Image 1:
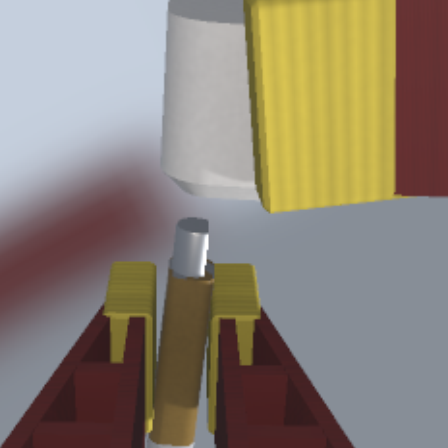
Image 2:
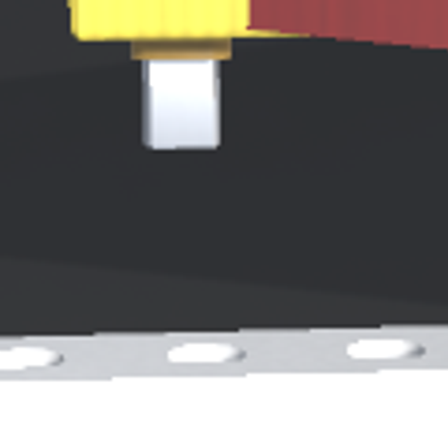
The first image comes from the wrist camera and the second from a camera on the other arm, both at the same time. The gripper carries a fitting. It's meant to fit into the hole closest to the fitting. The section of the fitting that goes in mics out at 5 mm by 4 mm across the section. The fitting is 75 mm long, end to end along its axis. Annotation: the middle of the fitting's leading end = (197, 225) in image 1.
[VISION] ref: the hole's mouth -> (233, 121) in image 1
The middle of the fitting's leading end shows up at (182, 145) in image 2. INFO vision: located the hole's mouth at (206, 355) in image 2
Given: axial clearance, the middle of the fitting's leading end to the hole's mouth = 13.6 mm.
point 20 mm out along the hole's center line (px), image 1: (220, 278)
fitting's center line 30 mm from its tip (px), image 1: (172, 426)
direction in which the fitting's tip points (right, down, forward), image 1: [0.11, -0.88, -0.45]
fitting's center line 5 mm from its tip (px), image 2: (180, 69)
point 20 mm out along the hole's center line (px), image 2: (201, 54)
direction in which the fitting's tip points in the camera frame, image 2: [0.01, 0.96, 0.26]
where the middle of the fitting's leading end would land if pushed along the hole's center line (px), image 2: (186, 342)
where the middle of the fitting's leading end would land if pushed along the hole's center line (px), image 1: (204, 116)
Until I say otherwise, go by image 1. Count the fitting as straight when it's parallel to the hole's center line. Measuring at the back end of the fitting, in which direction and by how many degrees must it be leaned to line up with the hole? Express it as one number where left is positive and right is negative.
-3.0°
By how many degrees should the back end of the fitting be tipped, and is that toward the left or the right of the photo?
3.0°, toward the right.
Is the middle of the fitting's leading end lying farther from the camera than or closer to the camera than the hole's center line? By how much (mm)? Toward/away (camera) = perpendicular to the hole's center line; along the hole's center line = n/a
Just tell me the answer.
farther, 1 mm
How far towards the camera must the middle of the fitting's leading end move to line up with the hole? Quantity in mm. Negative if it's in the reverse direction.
1
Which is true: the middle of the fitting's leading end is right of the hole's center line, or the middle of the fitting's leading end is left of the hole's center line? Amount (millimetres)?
left, 3 mm
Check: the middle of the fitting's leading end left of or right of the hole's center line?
left
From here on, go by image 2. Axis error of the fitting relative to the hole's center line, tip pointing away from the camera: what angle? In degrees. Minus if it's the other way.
-3.0
